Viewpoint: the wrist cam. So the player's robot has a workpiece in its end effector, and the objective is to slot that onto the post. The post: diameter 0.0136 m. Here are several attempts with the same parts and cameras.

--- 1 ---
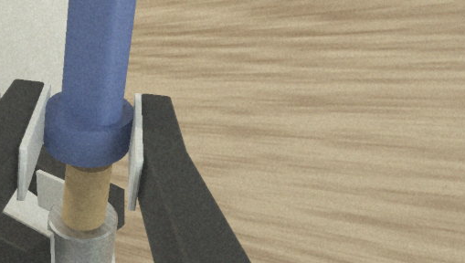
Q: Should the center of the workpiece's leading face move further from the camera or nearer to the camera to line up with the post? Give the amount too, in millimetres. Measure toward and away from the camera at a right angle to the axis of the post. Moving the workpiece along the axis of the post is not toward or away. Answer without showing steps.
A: 3 mm further

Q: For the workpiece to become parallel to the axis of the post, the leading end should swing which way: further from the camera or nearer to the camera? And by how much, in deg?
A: 1° nearer

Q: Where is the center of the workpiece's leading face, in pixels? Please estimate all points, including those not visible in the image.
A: x=86, y=142

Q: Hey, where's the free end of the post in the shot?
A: x=90, y=158

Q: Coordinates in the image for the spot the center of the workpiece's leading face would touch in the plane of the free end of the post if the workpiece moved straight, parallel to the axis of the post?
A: x=84, y=163

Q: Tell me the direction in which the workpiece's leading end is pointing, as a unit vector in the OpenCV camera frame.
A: [-0.14, 0.92, 0.37]

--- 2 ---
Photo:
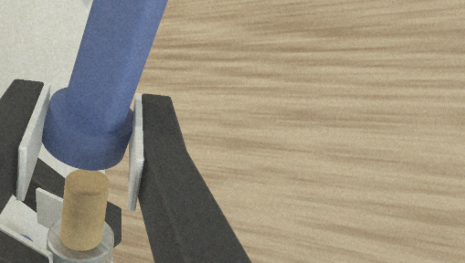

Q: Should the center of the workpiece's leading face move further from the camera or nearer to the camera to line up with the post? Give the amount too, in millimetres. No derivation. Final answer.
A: 5 mm further

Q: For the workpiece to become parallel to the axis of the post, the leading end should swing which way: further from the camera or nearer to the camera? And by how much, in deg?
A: 4° nearer

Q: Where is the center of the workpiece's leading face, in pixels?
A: x=83, y=142

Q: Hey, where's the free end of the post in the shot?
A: x=87, y=181

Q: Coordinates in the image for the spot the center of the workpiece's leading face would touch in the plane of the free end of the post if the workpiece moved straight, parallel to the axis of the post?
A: x=78, y=190

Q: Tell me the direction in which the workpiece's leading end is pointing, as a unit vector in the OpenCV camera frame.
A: [-0.31, 0.87, 0.39]

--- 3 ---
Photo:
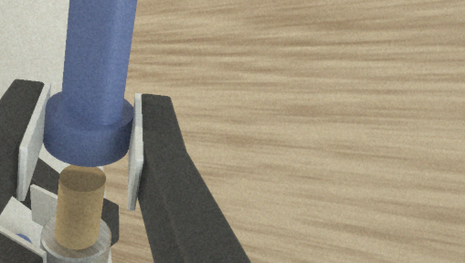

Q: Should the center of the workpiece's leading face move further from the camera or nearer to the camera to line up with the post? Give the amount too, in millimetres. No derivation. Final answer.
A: 0 mm

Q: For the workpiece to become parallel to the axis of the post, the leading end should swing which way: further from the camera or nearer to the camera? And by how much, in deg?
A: 0°

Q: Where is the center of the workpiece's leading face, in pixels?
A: x=86, y=142

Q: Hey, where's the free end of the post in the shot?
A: x=82, y=177

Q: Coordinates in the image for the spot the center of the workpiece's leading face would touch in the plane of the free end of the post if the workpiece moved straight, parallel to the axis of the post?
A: x=82, y=177

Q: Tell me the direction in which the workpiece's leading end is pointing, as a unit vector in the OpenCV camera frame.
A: [-0.15, 0.92, 0.36]

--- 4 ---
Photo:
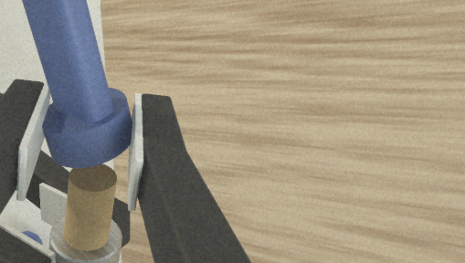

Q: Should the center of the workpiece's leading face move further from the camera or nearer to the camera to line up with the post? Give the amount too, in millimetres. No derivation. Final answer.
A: 4 mm nearer

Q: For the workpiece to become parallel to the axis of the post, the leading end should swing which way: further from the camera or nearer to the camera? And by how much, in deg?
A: 1° nearer

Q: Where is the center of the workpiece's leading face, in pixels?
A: x=92, y=141

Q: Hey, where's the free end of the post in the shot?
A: x=93, y=176

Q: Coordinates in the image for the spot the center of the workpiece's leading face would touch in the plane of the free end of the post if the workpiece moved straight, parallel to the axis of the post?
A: x=90, y=167

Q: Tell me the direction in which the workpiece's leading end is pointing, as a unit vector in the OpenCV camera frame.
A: [0.18, 0.90, 0.38]

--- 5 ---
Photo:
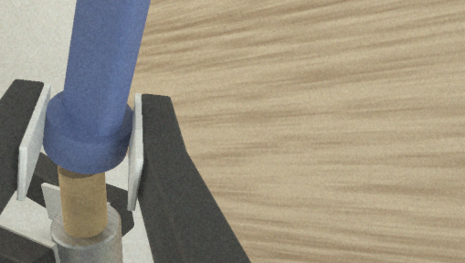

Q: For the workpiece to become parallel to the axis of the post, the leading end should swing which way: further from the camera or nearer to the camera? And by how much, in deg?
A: 12° nearer

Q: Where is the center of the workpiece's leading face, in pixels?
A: x=85, y=143

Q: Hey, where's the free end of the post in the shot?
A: x=81, y=164

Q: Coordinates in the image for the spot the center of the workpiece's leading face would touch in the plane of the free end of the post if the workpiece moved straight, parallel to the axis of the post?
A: x=87, y=164

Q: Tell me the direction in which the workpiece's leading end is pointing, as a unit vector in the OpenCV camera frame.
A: [-0.21, 0.84, 0.50]

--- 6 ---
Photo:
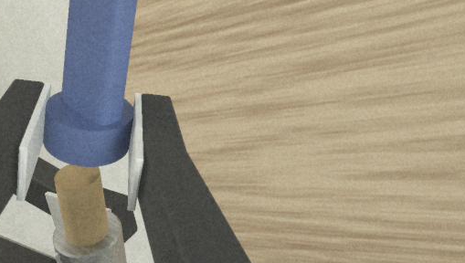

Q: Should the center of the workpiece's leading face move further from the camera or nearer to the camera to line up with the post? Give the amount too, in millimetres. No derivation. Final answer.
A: 2 mm further

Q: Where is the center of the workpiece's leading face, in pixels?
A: x=86, y=142

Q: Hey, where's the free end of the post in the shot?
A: x=77, y=174

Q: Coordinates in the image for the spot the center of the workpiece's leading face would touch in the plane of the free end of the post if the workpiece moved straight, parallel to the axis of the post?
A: x=92, y=176

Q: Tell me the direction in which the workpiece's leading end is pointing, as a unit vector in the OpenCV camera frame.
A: [-0.15, 0.92, 0.36]

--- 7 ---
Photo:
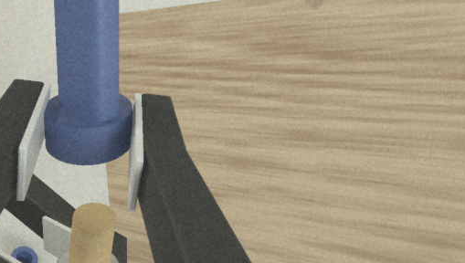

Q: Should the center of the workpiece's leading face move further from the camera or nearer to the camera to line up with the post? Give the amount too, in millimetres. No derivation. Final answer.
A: 4 mm further

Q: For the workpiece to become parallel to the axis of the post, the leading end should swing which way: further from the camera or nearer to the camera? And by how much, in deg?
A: 1° further

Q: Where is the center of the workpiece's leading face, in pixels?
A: x=89, y=141

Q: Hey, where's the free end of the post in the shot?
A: x=94, y=216

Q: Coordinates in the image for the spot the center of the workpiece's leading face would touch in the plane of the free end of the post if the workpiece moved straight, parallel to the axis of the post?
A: x=80, y=224

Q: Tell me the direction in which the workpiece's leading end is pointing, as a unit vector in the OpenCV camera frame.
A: [-0.02, 0.94, 0.34]

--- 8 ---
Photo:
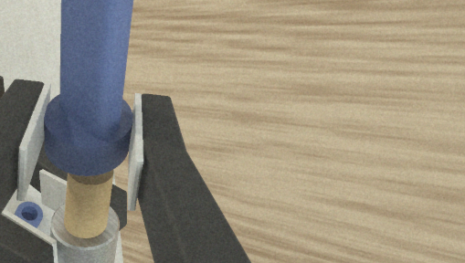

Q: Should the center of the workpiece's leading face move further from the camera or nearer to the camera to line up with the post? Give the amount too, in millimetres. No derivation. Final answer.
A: 0 mm

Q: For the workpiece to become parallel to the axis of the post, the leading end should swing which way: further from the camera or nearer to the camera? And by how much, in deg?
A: 9° nearer

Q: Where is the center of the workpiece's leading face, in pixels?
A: x=87, y=143

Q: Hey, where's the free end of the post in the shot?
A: x=91, y=169

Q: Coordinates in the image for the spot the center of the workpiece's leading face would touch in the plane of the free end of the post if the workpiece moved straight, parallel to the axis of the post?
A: x=85, y=168

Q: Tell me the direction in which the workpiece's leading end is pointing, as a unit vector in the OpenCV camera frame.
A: [-0.12, 0.82, 0.56]
